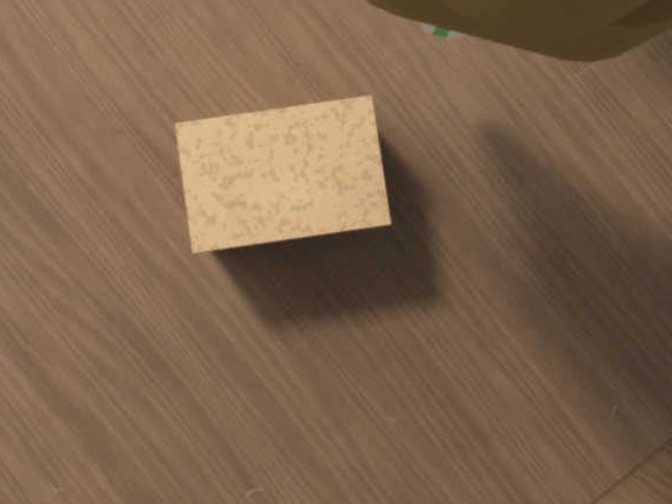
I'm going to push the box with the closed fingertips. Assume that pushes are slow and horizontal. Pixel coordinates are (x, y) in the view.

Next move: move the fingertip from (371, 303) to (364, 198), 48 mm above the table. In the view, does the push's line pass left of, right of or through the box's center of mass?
Right of it

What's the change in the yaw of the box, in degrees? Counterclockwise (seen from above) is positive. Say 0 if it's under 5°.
16
